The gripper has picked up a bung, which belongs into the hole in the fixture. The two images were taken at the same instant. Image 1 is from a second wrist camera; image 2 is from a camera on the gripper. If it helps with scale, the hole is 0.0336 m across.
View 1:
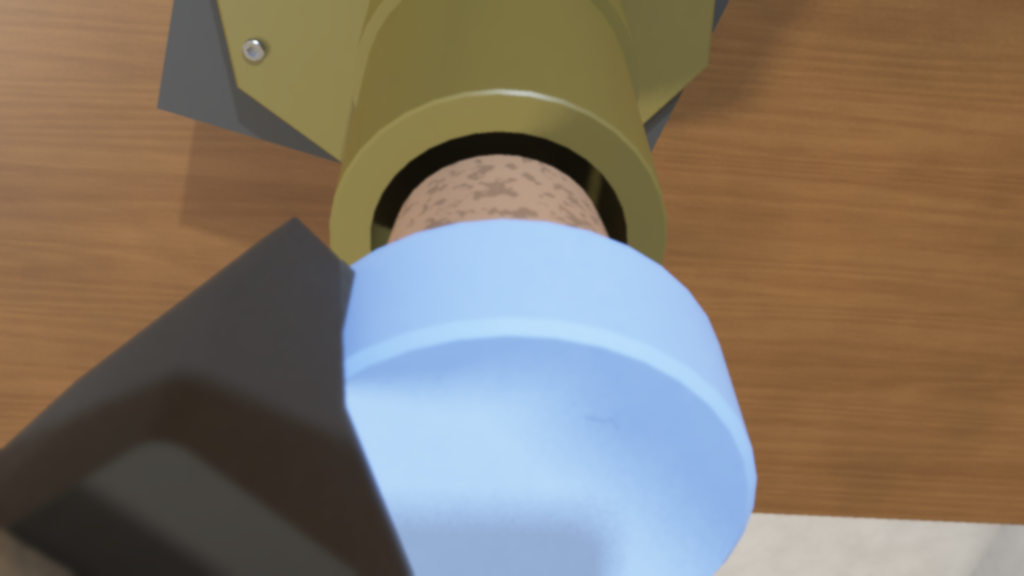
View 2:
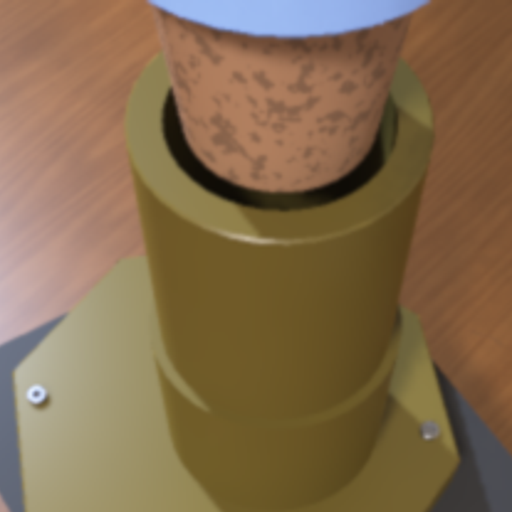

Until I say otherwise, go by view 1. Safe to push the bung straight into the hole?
Yes. It's lined up and straight, so push it straight in.
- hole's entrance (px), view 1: (499, 246)
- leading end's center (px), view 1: (498, 248)
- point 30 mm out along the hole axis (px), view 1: (502, 408)
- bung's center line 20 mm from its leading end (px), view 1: (501, 347)
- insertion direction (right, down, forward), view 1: [-0.02, -0.61, 0.79]
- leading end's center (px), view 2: (280, 117)
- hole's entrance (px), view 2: (280, 118)
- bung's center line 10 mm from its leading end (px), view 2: (281, 51)
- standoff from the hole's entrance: 0 mm
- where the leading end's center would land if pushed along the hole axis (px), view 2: (280, 118)
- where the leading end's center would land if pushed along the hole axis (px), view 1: (498, 247)
